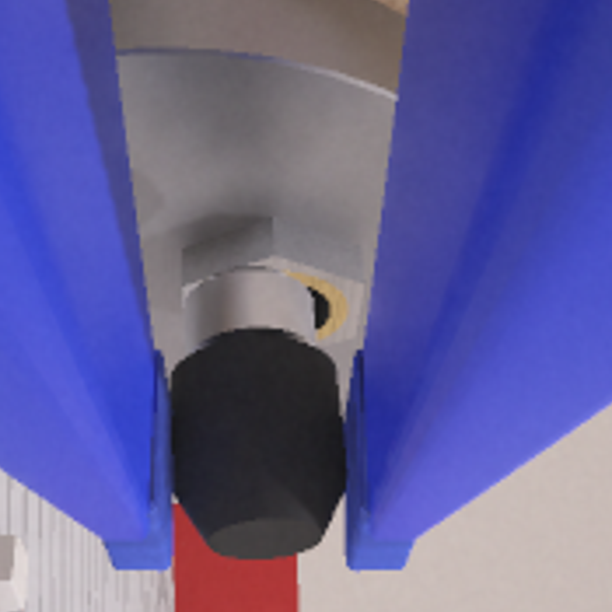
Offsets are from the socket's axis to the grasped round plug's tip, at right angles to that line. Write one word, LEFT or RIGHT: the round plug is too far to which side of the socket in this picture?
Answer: LEFT
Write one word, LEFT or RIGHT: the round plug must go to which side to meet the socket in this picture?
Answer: RIGHT
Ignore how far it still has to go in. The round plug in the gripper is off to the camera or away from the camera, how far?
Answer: To the camera, 18.1 mm.
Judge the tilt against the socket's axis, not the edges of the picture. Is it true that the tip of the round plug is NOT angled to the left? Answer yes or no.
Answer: no
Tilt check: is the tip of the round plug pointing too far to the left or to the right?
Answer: left
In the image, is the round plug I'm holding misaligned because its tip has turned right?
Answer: No
